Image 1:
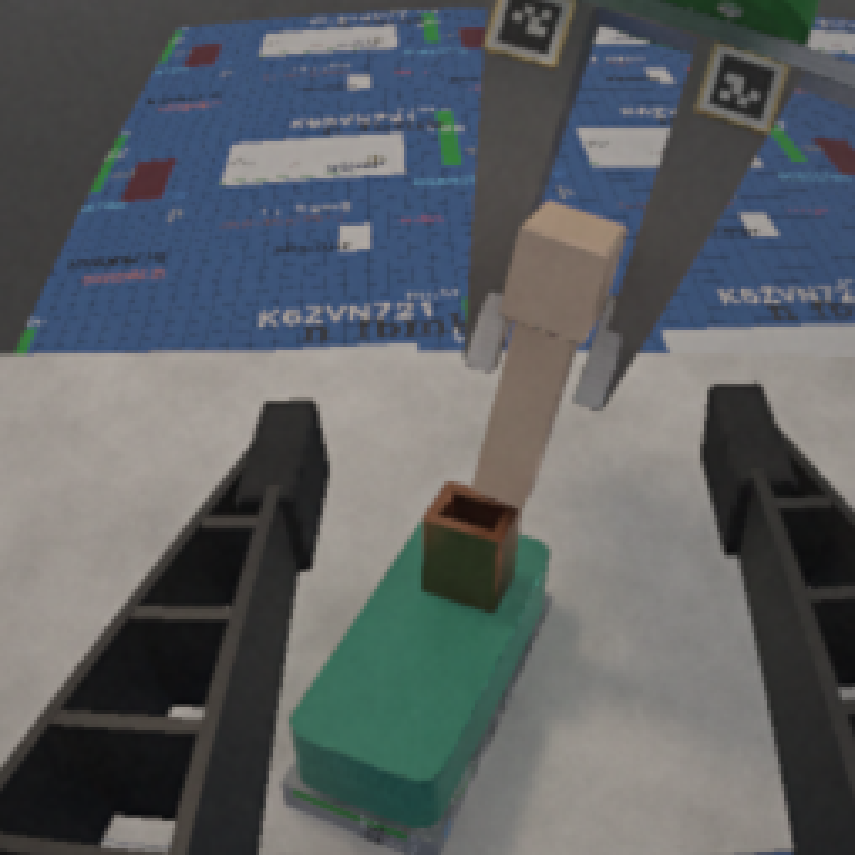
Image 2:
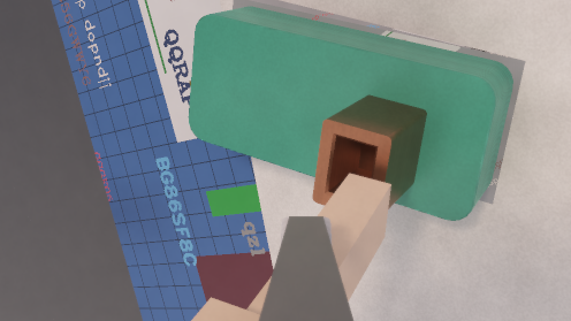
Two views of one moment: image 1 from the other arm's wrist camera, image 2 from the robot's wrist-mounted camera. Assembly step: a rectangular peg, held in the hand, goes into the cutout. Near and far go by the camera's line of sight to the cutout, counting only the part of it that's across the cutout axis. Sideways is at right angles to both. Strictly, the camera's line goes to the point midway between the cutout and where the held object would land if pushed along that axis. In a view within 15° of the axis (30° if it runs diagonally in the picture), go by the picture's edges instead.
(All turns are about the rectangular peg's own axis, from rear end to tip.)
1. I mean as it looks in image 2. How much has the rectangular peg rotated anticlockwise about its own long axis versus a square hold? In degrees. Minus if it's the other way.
-3
